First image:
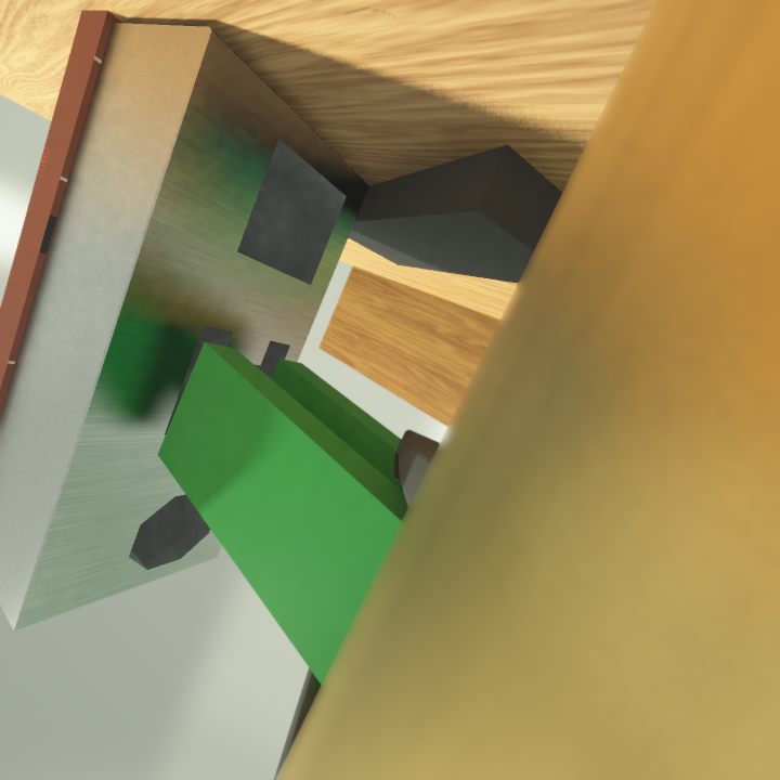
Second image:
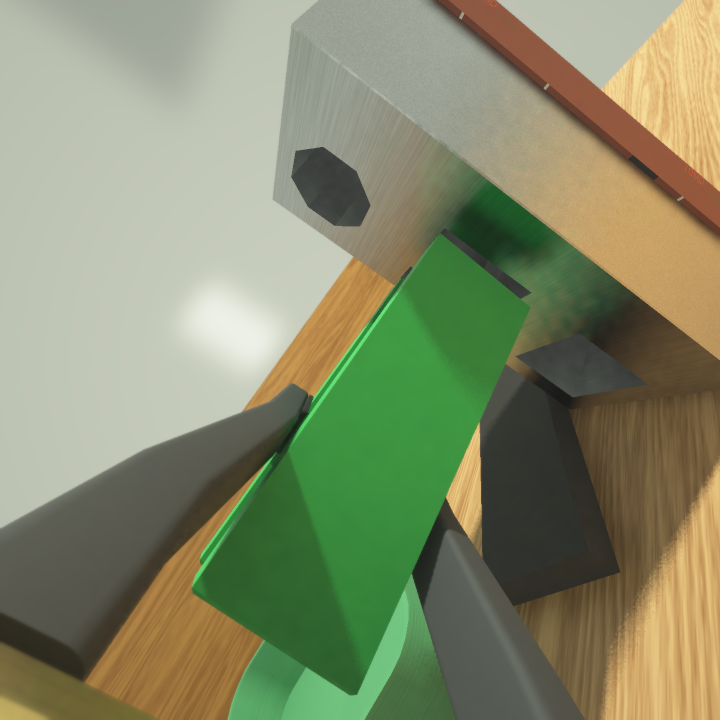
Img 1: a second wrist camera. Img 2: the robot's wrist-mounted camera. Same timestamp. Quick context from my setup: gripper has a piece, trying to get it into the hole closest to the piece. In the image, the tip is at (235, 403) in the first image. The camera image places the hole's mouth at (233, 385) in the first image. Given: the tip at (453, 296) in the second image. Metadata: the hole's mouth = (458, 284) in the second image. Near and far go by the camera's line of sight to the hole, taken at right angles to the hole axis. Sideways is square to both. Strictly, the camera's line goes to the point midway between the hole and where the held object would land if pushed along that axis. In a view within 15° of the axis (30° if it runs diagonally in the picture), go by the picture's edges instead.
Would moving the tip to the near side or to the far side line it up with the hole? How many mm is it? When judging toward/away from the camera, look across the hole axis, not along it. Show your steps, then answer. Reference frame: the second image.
The second image: tip at (453, 296), hole at (458, 284)
The first image: tip at (235, 403), hole at (233, 385)
Let g be the gap along the axis, d the offset away from the second image's camera, and s the offset to the right in the second image
s ≈ 0.4 mm
In the second image it looks 4.7 mm out along the axis: 0.79 g + 0.61 d = 4.7
In the first image it looks 4.5 mm across the axis (down is positive): -0.64 d - 0.76 s = 4.5
Solving: g = 11.7 mm, d = -7.5 mm
Answer: far side, 7.5 mm
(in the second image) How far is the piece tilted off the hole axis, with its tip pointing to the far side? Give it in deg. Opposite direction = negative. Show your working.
If it were straight, the piece would be seen about 54° from end-on
It's seen about 48° from end-on
Its back end leans 54 - 48 = 6° to the near side, so its tip points to the far side
Answer: +6
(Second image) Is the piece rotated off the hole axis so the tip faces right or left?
right
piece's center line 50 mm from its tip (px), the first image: (324, 492)
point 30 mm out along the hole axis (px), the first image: (286, 423)
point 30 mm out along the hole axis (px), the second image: (428, 341)
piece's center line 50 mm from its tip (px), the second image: (392, 398)
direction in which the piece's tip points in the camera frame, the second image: [0.51, -0.74, 0.44]
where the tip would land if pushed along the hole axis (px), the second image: (465, 274)
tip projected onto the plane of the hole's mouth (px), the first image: (215, 388)
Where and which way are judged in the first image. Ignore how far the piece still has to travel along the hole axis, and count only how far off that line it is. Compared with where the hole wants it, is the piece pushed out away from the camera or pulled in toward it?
Pulled in
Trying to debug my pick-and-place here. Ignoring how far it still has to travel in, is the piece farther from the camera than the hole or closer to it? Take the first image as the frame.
Closer
